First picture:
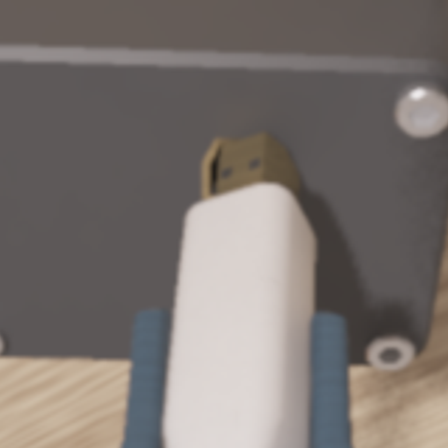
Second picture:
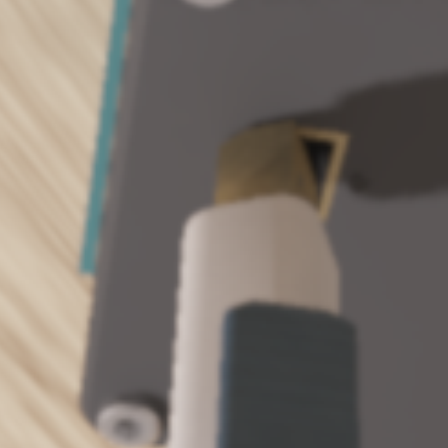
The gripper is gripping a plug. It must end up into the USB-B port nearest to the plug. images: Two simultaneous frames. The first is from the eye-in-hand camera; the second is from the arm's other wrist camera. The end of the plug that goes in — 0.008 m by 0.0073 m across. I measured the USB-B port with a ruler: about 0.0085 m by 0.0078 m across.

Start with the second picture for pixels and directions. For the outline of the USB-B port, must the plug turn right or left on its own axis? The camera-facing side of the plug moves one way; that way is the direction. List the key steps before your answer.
Across its tip, its midline runs from (227, 167) to (305, 152)
Matched to the USB-B port, that would run from (226, 153) to (305, 166)
So it's rolled about 26° left
=> right
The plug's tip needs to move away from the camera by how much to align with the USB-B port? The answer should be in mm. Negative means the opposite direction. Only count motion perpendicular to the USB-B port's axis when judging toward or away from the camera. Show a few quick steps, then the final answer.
The second picture: tip at (266, 160), USB-B port at (286, 170)
The first picture: tip at (256, 160), USB-B port at (244, 170)
Let g be the gap along the axis, d the offset away from the second picture's camera, and s the offset to the right in the second picture
s ≈ -1.8 mm
In the second picture it looks -0.9 mm out along the axis: 0.62 g + 0.78 d + 0.01 s = -0.9
In the first picture it looks 1.3 mm across the axis (right is positive): -0.99 d + 0.16 s = 1.3
Solving: g = 0.6 mm, d = -1.6 mm
=> +1.6
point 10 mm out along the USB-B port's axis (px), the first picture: (243, 226)
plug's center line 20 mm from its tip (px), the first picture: (247, 277)
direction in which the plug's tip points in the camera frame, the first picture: [0.03, -0.74, 0.67]
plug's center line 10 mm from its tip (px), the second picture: (263, 235)
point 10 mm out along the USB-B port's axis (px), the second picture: (284, 242)
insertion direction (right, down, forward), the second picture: [-0.01, -0.74, 0.67]
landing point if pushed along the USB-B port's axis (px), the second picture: (266, 155)
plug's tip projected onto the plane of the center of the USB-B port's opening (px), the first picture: (256, 157)
